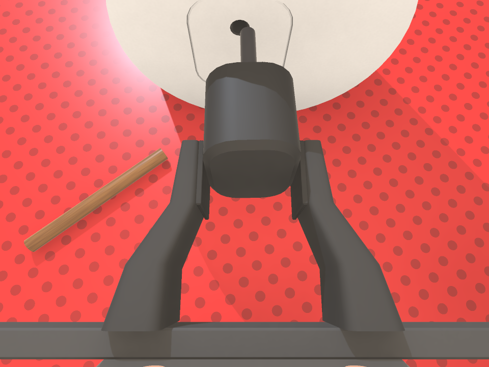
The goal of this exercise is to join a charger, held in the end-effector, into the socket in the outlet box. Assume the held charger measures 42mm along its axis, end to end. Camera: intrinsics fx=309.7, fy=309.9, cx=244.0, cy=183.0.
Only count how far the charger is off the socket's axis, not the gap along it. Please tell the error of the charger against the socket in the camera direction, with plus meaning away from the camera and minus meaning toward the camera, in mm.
-5.8 mm

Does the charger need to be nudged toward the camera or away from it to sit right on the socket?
Away from it

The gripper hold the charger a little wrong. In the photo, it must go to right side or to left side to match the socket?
Left side

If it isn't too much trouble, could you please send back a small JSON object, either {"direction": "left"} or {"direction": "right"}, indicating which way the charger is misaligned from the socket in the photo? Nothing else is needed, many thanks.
{"direction": "right"}

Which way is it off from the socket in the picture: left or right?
Right

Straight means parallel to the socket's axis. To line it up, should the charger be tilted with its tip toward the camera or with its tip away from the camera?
Tilt it 5° with its tip toward the camera.

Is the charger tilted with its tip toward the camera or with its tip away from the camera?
It's tilted 5° with its tip away from the camera.
